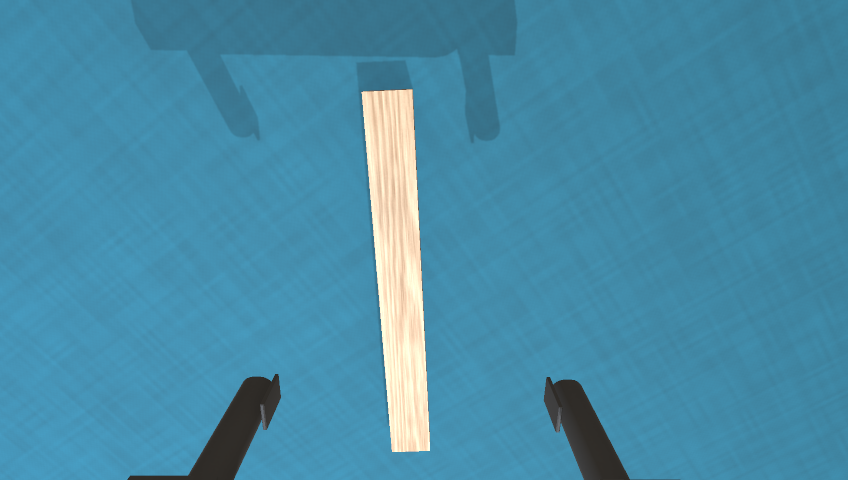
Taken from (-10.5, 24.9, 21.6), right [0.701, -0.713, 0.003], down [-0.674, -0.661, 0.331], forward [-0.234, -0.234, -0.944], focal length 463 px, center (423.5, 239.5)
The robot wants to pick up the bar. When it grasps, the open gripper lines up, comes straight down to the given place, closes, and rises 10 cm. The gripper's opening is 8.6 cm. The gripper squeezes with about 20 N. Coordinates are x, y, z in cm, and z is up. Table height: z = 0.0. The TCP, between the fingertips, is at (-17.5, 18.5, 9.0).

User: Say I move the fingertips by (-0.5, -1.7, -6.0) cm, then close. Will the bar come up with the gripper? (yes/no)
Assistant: no

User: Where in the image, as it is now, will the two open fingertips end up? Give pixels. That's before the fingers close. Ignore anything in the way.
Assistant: (340, 331) and (528, 333)

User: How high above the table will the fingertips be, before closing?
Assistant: 3.0 cm

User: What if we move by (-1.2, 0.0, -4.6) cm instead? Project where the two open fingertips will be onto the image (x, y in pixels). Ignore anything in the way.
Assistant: (293, 334) and (496, 336)

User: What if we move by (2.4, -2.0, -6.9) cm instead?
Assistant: (389, 286) and (575, 288)

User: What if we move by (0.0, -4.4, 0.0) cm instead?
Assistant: (379, 459) and (626, 462)

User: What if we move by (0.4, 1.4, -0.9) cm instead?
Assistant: (264, 336) and (521, 338)

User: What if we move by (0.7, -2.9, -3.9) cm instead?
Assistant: (371, 357) and (578, 359)

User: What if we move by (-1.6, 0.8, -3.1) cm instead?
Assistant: (261, 348) and (480, 350)

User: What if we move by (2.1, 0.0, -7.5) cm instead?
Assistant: (355, 257) and (539, 259)
